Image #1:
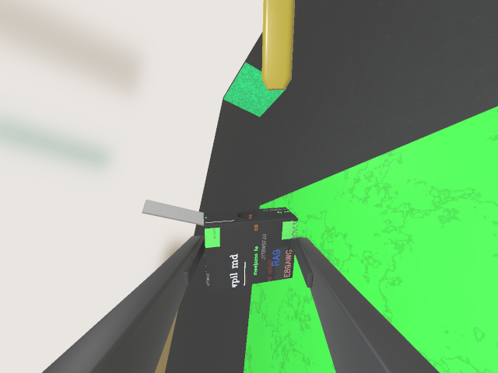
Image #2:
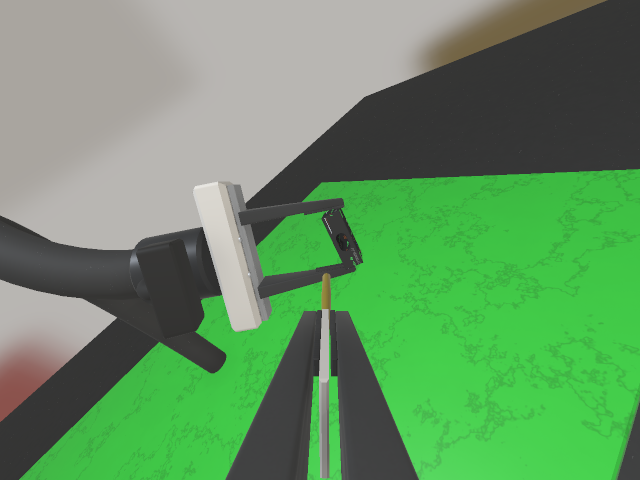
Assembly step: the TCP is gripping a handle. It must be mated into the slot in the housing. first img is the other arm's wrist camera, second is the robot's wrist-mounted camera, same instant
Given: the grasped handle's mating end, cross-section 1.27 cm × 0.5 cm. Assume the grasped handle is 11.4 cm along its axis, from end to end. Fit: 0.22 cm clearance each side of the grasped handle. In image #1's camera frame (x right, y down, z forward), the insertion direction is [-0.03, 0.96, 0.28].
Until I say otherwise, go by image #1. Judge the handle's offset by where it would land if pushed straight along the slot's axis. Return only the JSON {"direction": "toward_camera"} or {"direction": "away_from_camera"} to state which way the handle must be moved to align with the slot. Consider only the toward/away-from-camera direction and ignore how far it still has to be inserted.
{"direction": "away_from_camera"}

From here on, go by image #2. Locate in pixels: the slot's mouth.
(343, 242)

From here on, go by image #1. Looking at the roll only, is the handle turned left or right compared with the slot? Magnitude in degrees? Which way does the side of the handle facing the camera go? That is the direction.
25° left

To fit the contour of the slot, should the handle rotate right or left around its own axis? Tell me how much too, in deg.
25° right

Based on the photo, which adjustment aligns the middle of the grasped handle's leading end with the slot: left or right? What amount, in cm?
0.91 cm left

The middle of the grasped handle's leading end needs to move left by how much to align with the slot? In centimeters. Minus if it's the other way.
0.91

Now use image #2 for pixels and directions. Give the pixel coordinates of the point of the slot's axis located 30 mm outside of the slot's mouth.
(342, 251)

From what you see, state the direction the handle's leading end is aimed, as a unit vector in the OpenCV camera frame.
[0.00, -0.20, 0.98]

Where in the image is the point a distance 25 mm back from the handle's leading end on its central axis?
(326, 295)

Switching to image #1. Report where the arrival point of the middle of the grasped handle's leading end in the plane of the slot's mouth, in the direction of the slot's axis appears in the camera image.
(268, 224)

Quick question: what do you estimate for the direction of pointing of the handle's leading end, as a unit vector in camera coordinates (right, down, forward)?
[-0.01, 0.98, 0.21]

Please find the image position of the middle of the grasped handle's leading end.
(276, 89)

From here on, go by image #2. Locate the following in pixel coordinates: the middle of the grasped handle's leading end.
(326, 280)

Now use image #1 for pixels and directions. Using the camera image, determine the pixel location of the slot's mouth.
(252, 214)

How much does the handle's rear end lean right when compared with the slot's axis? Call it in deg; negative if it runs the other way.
-1

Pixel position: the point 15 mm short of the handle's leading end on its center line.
(277, 50)

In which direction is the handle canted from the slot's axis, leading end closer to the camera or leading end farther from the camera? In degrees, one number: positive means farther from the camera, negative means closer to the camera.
-4

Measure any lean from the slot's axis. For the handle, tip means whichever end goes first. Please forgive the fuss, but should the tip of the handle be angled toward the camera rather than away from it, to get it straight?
No

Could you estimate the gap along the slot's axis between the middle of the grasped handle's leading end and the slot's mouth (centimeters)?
6.41

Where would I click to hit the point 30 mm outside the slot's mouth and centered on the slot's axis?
(253, 162)

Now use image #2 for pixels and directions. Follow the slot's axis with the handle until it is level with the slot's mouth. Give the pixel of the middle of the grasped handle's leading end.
(331, 253)
